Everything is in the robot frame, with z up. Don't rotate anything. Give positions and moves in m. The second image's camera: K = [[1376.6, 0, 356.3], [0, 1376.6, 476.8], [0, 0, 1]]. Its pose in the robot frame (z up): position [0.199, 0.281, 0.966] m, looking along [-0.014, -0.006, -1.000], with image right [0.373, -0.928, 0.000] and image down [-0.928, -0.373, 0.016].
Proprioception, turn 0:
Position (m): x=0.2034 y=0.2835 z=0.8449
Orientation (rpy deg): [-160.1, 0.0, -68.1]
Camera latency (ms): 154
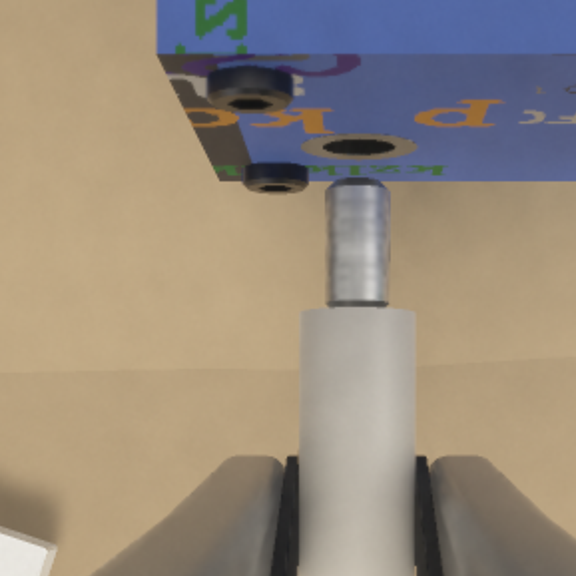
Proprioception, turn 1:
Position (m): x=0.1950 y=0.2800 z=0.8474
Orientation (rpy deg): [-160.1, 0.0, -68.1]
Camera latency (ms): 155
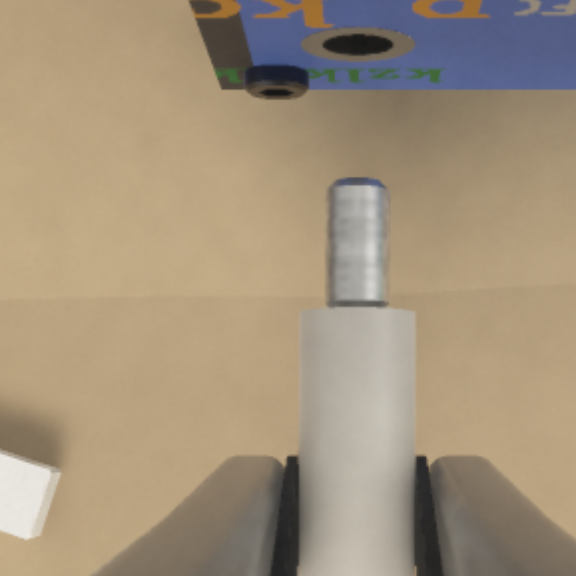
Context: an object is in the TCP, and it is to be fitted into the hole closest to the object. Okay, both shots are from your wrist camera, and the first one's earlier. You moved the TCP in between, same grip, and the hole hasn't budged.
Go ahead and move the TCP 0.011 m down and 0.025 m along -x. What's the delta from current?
x=-0.0250 y=0.0000 z=-0.0110
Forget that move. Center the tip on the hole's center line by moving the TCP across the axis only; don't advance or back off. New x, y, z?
x=0.1950 y=0.2800 z=0.8474
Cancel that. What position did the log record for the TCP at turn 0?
x=0.2034 y=0.2835 z=0.8449
